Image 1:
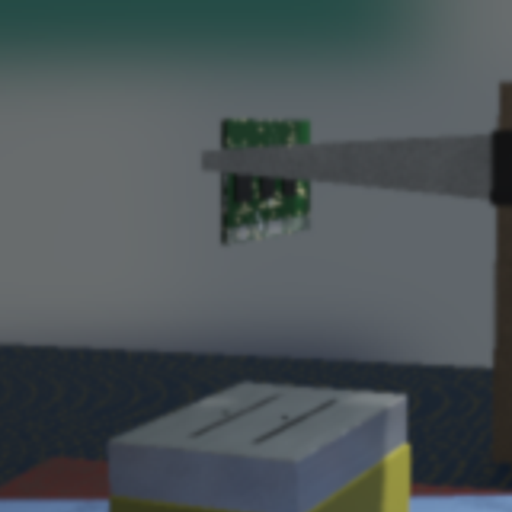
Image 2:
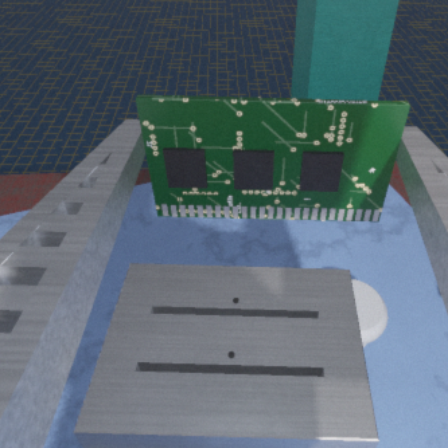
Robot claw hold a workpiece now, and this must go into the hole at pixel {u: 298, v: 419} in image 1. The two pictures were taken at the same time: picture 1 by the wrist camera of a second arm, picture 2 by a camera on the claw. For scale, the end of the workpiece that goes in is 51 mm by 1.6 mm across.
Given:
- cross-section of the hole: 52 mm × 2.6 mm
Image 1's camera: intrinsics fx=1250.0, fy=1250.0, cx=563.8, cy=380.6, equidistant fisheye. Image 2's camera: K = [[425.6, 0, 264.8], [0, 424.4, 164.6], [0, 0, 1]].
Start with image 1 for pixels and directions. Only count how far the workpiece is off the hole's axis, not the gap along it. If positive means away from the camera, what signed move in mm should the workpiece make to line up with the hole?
-14 mm
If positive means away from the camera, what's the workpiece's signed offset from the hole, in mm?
+14 mm
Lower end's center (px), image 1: (268, 236)
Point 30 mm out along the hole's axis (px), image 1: (297, 306)
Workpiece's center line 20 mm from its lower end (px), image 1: (268, 161)
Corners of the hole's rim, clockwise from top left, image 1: (250, 442), (333, 399), (341, 399), (259, 443)
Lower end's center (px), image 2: (268, 217)
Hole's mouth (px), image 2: (230, 369)
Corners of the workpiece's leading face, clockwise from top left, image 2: (161, 212), (375, 217), (376, 222), (160, 217)
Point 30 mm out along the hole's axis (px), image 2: (226, 306)
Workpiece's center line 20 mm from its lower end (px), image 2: (271, 147)
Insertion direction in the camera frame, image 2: [-0.02, 0.79, 0.62]
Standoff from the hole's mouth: 47 mm
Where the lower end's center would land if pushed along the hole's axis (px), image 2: (264, 328)
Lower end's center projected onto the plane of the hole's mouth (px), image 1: (270, 408)
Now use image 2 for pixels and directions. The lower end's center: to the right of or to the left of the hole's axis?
Right
